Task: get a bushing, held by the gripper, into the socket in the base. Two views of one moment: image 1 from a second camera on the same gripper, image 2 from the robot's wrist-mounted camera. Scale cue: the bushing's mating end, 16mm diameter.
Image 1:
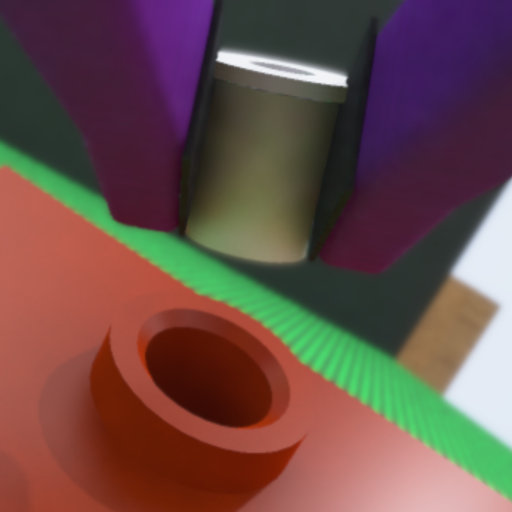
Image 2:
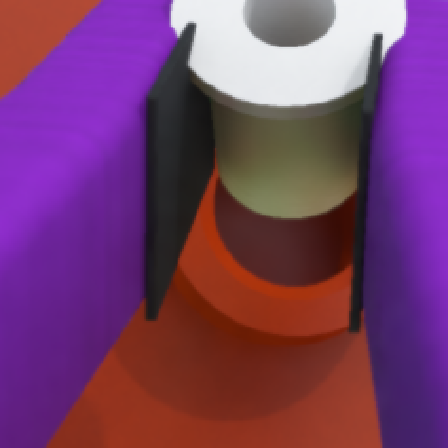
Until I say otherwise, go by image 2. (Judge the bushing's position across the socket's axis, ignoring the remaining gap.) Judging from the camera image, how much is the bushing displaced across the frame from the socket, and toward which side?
4.5 mm toward the left
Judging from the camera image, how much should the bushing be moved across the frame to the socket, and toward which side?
4.5 mm toward the right
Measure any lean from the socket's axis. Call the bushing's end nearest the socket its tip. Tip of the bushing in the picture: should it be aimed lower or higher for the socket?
higher
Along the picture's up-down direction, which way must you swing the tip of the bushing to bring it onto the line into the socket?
Upward
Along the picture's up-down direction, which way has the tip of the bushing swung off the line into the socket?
Downward
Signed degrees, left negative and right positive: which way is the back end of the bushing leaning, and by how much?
-12°
